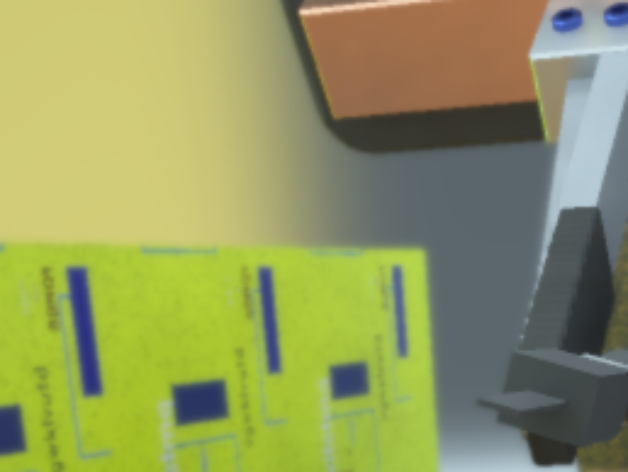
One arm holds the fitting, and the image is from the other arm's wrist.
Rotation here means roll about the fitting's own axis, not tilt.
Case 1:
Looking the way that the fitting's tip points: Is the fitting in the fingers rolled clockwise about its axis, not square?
No

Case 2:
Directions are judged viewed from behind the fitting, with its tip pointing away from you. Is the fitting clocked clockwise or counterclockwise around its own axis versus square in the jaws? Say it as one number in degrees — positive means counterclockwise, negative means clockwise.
16.6

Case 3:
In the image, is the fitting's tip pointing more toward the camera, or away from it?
Toward

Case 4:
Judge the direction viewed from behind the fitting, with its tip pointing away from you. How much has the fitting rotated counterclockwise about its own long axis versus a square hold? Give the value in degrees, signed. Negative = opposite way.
16.6

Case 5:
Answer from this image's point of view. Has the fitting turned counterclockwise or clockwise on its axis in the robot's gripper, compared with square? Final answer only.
Clockwise
